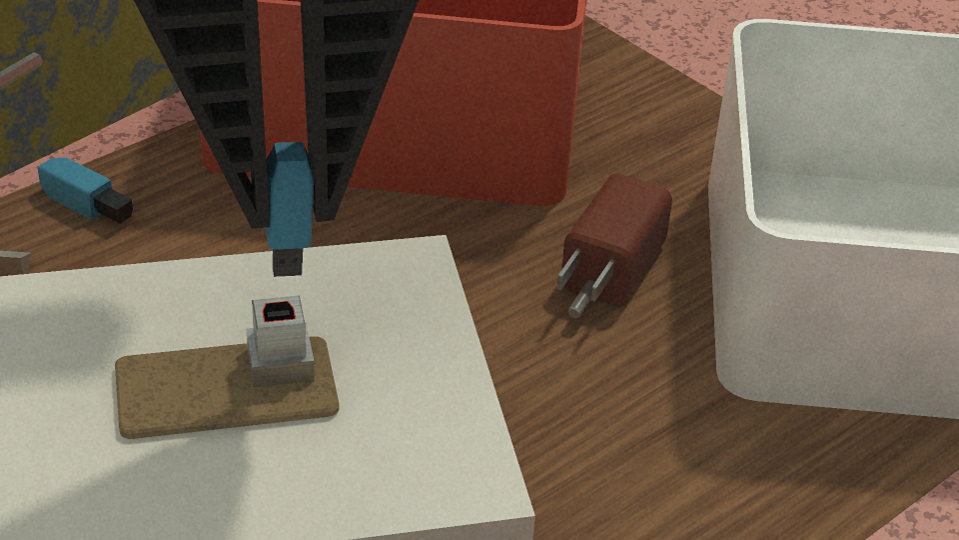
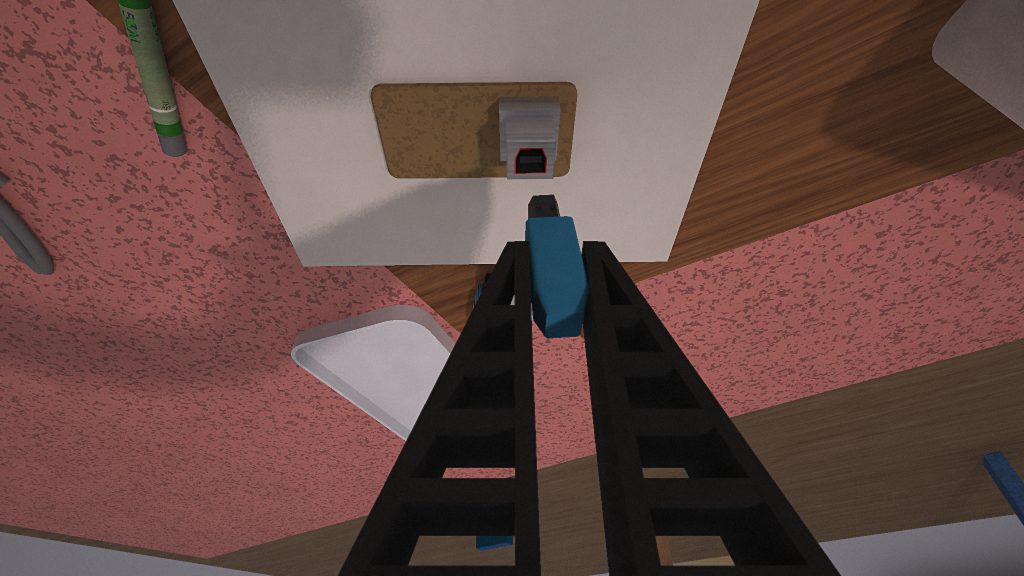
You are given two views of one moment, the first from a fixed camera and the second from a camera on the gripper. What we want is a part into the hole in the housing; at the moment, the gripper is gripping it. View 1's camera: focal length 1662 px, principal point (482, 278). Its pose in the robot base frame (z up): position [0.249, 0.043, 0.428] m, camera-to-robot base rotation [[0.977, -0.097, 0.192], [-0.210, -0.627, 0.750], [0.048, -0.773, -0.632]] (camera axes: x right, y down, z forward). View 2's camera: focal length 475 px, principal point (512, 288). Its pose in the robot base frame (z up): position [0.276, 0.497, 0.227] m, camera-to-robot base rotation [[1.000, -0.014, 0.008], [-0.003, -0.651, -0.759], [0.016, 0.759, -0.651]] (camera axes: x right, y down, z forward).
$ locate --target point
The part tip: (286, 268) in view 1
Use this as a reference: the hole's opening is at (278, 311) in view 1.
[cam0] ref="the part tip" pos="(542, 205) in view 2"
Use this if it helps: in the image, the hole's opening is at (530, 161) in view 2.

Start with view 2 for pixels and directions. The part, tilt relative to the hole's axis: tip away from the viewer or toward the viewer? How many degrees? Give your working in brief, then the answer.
If it were straight, the part would be seen about 40° from end-on
It's seen about 40° from end-on
Its tail end leans 40 - 40 = 0°
=> 0 degrees

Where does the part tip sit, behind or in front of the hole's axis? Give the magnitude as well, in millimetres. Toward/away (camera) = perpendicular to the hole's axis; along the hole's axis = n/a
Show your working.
View 2: tip at (542, 205), hole at (530, 161)
View 1: tip at (286, 268), hole at (278, 311)
Let g be the gap along the axis, d the offset away from view 2's camera, and s the offset to the right in view 2
s ≈ 2.3 mm
In view 2 it looks 11.8 mm out along the axis: 0.57 g + 0.82 d - 0.01 s = 11.8
In view 1 it looks 12.1 mm out along the axis: 0.76 g - 0.64 d + 0.12 s = 12.1
Solving: g = 17.5 mm, d = 2.3 mm
=> 2.3 mm behind

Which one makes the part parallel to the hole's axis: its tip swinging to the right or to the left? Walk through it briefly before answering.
Tip at (542, 205)
30 mm back along its center line: (557, 288)
If it were straight, that would be at (550, 288)
The difference has a component of 7.3 px to the right
At about 4.33 px/mm, that's 7.3 / 4.33 = 1.7 mm
Its tail end leans asin(1.7 / 30) = 3° that way, so its tip points to the left
=> right
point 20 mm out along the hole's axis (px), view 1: (276, 258)
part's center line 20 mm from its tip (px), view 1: (288, 212)
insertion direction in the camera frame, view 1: [-0.05, 0.77, 0.63]
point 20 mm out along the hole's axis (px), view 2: (533, 205)
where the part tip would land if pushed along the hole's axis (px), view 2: (539, 167)
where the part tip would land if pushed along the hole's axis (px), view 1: (287, 315)

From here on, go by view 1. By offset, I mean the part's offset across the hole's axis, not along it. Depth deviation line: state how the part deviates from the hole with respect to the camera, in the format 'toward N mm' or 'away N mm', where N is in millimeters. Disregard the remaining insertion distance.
toward 1.8 mm

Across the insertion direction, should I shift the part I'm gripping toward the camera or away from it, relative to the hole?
I should shift it away from the camera.
